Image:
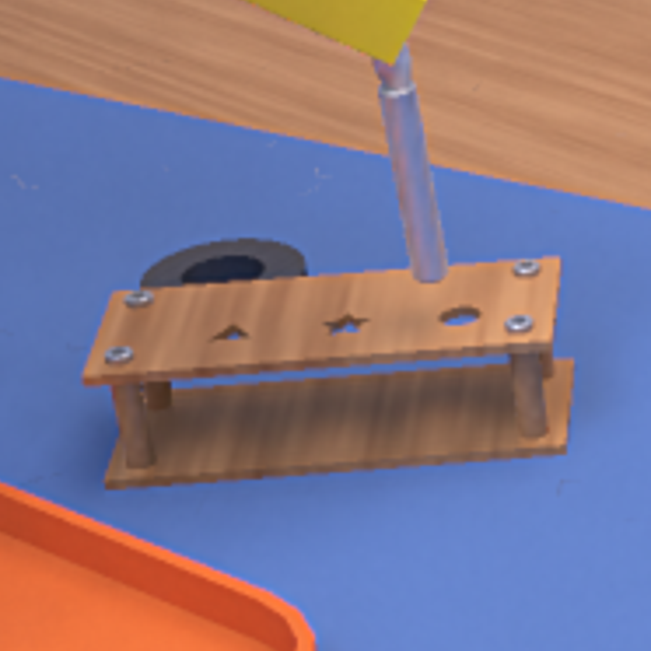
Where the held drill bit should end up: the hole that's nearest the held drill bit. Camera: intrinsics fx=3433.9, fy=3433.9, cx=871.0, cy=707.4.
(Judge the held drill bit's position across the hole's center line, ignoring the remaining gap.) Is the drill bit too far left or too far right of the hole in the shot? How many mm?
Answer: Left, 3.7 mm
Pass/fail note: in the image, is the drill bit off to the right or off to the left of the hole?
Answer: Off to the left
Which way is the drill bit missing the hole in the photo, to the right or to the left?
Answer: It's missing it to the left.
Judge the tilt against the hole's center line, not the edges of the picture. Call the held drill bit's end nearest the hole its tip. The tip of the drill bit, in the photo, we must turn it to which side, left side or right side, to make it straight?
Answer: left
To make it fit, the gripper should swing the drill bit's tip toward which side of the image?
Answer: Left
